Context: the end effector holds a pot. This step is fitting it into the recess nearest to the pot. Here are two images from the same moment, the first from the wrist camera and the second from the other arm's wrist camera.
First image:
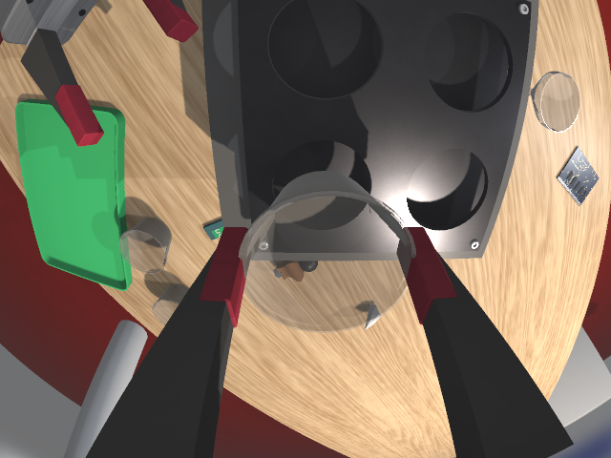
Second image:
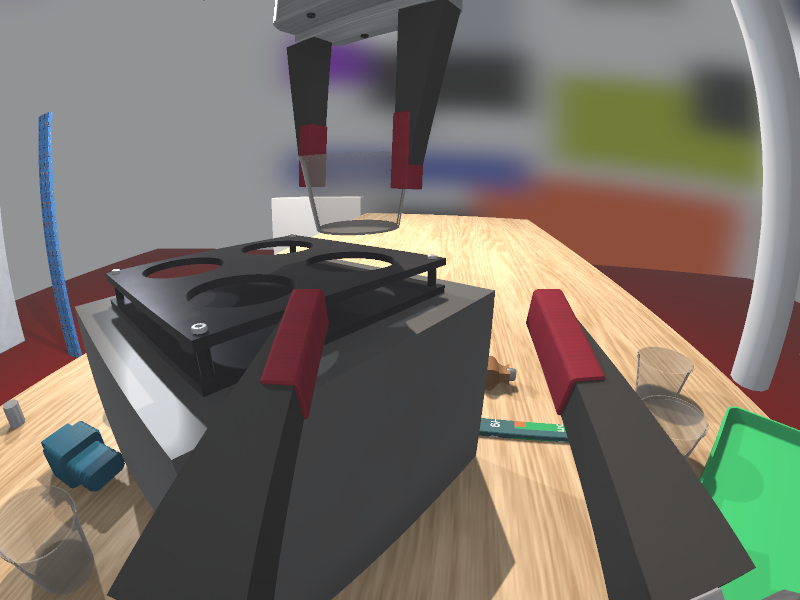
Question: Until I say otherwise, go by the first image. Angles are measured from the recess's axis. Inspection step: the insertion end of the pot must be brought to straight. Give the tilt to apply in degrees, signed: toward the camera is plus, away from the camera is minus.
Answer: 2°
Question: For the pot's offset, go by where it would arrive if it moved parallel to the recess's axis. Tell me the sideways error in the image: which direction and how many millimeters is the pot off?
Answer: Left, 1.3 mm
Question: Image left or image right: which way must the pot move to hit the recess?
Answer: Image right
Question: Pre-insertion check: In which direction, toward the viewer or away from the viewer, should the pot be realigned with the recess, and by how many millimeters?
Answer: Toward the viewer, 6.2 mm
